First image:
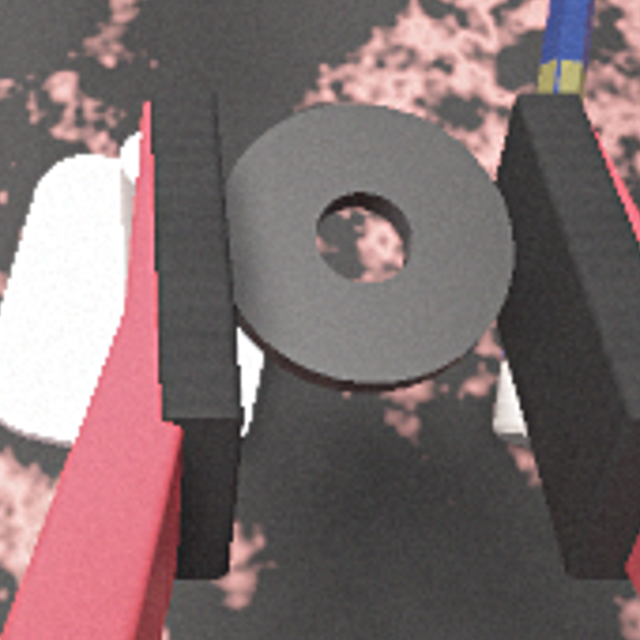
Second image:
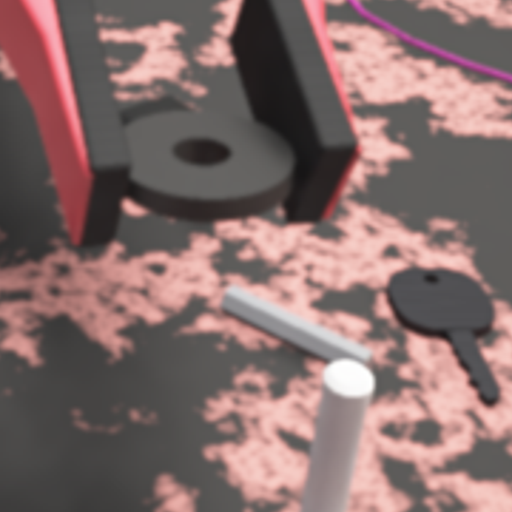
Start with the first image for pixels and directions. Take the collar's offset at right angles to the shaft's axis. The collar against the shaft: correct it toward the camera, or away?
away

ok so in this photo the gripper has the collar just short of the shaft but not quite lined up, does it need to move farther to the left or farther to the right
farther to the left

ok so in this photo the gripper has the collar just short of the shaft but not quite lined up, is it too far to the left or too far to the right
too far to the right

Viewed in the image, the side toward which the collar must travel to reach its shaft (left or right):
Left

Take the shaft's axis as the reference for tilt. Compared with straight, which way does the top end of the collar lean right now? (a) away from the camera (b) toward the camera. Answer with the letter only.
b

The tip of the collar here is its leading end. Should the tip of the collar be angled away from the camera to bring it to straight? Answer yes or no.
no
